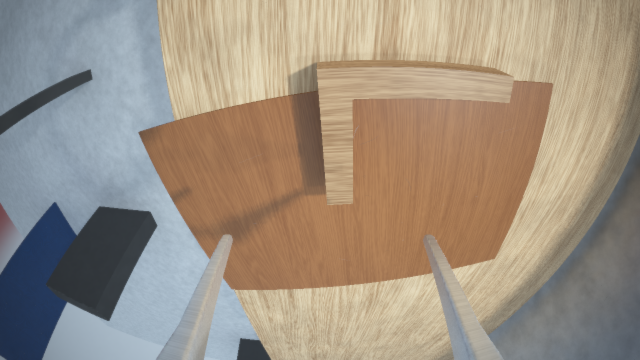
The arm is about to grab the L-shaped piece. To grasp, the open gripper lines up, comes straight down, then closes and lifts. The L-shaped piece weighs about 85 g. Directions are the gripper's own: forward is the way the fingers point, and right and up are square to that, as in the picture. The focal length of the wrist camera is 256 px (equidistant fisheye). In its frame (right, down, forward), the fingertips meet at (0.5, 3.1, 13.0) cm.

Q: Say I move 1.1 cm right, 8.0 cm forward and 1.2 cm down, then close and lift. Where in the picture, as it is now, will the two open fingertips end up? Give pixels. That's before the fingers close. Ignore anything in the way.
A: (274, 172) and (402, 173)

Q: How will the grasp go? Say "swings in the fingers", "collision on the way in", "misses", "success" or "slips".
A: success
